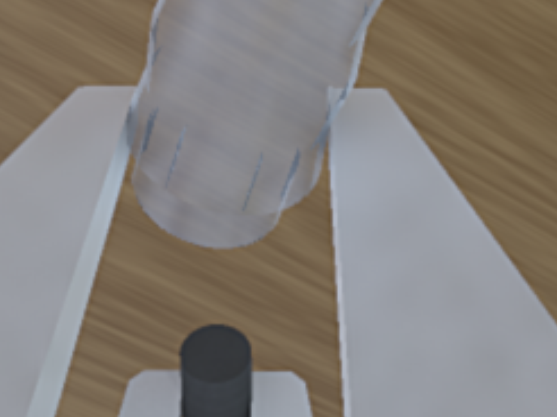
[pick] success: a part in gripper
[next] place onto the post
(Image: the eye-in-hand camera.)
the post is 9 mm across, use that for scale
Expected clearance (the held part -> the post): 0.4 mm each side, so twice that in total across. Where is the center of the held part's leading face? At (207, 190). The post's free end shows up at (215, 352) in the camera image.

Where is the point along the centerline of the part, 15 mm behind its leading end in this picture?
(238, 95)
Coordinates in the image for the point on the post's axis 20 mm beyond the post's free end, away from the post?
(211, 236)
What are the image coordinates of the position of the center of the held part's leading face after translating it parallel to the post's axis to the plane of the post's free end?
(212, 335)
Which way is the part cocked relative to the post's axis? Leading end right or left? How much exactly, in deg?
15 degrees left
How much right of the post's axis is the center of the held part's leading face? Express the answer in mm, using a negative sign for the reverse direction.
-0.3
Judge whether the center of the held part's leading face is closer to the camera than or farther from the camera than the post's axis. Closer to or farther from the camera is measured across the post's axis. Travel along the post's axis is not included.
farther
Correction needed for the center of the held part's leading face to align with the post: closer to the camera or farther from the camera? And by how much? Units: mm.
2.8 mm closer
